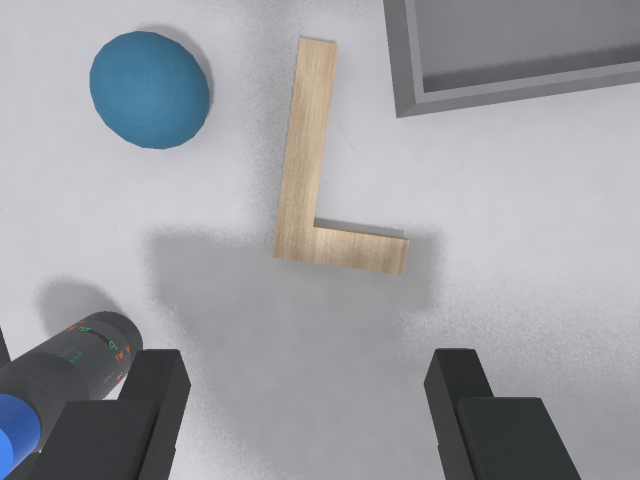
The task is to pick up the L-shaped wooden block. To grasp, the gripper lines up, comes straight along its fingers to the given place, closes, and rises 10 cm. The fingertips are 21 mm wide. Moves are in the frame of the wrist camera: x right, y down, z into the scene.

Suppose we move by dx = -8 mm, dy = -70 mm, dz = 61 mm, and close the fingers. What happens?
It's held firmly, and lifts cleanly.
